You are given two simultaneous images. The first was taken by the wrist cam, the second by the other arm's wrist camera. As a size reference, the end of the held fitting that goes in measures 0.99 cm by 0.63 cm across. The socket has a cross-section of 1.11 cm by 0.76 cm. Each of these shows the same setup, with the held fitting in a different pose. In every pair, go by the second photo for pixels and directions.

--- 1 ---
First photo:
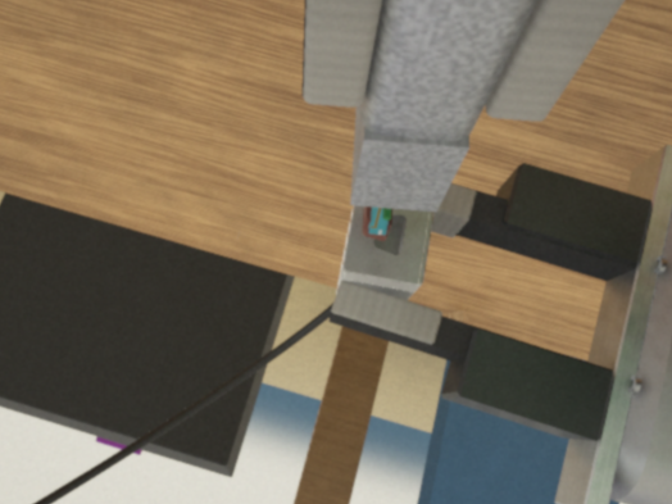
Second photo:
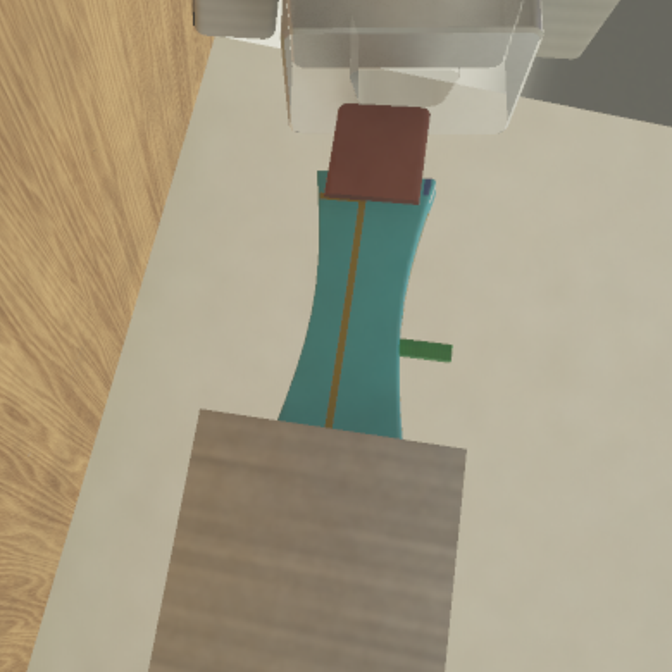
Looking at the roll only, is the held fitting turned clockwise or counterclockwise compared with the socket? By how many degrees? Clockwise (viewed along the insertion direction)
6 degrees counterclockwise
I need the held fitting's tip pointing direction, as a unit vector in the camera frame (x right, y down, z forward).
[0.18, -0.93, 0.31]

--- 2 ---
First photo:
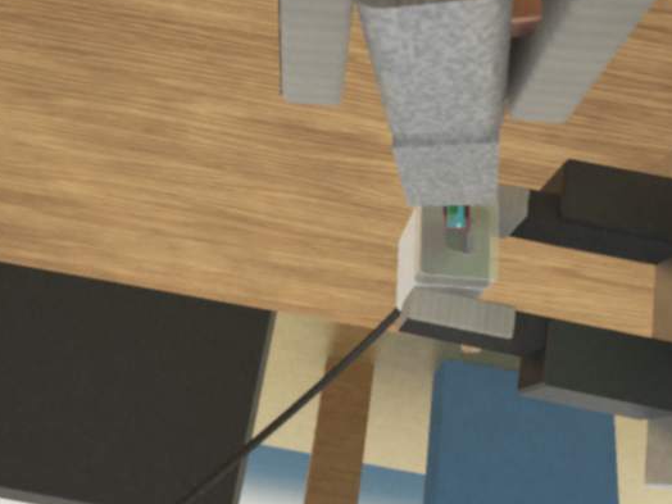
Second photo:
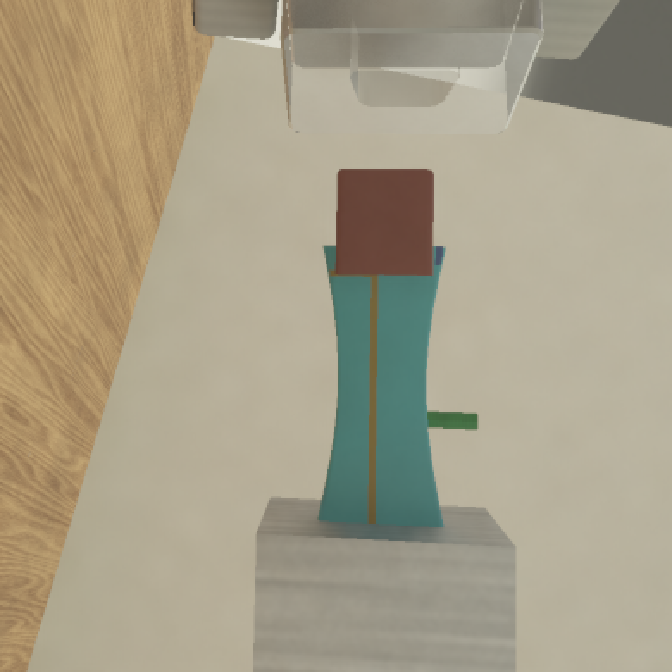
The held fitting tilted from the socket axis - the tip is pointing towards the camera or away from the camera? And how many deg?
15 degrees towards
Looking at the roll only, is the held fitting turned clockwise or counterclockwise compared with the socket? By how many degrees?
0 degrees
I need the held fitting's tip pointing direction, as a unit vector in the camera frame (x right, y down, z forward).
[0.02, -1.00, 0.07]
